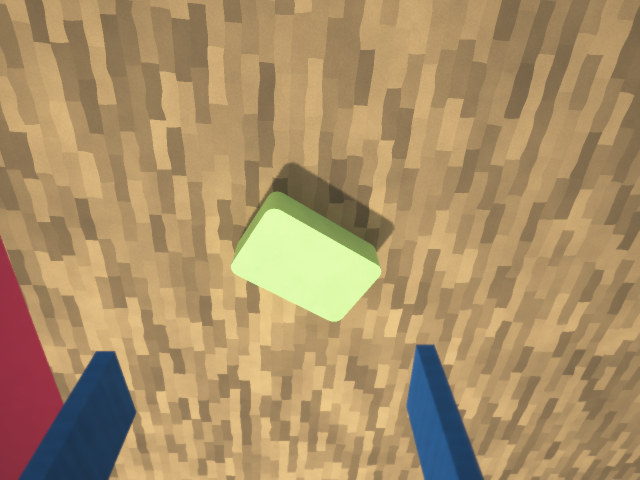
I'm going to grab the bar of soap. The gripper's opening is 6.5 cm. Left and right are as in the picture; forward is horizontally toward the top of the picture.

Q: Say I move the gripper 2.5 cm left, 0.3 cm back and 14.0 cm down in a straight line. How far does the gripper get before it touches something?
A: All the way
